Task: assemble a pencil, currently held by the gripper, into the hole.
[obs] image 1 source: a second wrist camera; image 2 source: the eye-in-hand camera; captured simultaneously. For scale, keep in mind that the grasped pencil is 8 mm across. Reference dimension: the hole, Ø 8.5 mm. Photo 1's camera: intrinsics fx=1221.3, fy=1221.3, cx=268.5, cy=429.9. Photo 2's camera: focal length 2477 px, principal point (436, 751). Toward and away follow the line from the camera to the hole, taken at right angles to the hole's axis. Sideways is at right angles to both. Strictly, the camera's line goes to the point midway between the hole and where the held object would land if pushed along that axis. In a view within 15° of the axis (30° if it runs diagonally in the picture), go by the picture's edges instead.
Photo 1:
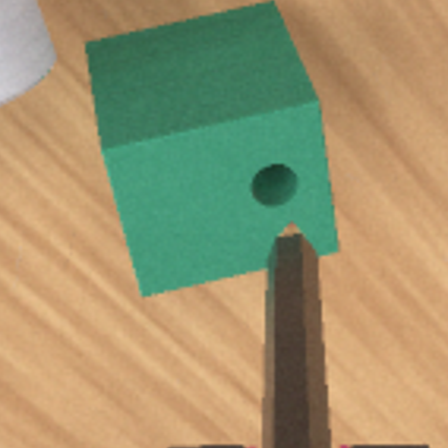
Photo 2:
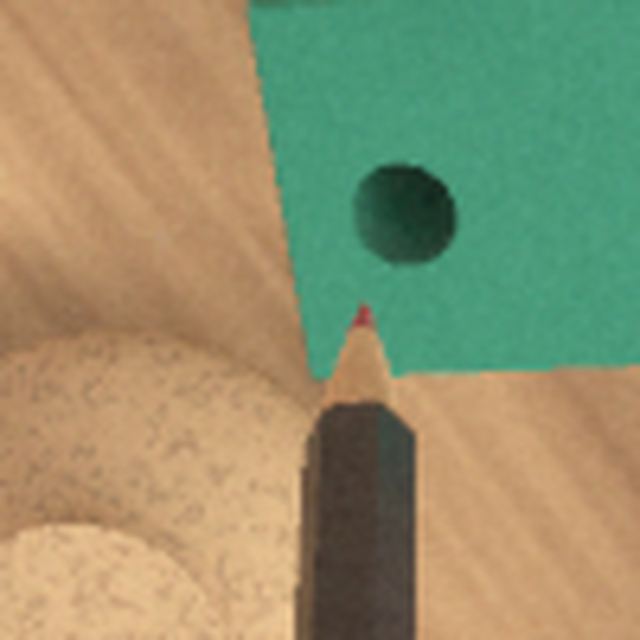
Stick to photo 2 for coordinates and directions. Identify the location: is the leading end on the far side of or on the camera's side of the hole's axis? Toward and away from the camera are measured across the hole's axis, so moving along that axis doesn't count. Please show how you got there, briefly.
Photo 2: leading end at (363, 308), hole at (404, 215)
Photo 1: leading end at (291, 224), hole at (274, 185)
Let g be the gap along the axis, d the offset away from photo 2's camera, and s the offset to the right in photo 2
s ≈ 0.4 mm
In photo 2 it looks 7.3 mm out along the axis: 0.42 g + 0.91 d = 7.3
In photo 1 it looks 6.9 mm out along the axis: 0.53 g - 0.64 d - 0.56 s = 6.9
Solving: g = 14.9 mm, d = 1.2 mm
Final answer: far side

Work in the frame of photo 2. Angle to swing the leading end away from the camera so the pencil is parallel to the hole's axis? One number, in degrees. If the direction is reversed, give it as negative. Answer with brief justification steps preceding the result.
Leading end at (363, 308)
30 mm back along its center line: (354, 595)
If it were straight, that would be at (267, 504)
The difference has a component of 52.2 px away from the camera
At about 13.06 px/mm, that's 52.2 / 13.06 = 4.0 mm
Its tail end leans asin(4.0 / 30) = 8° that way, so its leading end points towards the camera
Final answer: 8

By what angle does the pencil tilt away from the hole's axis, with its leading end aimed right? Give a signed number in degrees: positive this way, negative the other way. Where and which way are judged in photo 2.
-15
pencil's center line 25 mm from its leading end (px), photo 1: (292, 280)
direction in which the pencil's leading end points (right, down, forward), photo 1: [0.01, -0.48, 0.88]
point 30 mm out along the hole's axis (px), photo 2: (319, 385)
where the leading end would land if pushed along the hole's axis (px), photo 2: (402, 230)
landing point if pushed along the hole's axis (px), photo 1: (275, 179)

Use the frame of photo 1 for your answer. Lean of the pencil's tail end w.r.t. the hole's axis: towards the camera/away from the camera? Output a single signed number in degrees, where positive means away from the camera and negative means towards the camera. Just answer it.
-16

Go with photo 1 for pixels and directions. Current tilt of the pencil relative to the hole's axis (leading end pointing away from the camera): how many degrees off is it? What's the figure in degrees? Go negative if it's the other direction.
16
